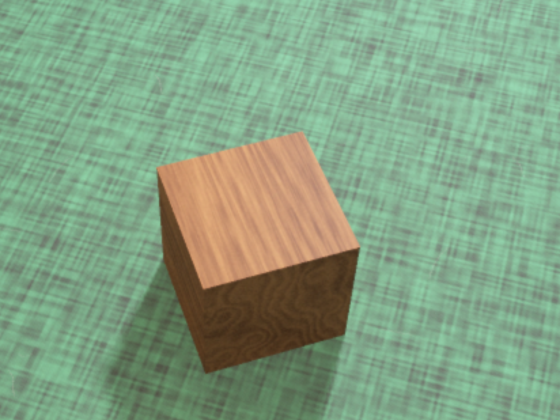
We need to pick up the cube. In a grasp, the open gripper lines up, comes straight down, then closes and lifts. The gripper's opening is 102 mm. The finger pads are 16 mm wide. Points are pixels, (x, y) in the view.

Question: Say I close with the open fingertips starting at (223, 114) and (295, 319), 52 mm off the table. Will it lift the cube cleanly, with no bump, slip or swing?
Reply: Yes
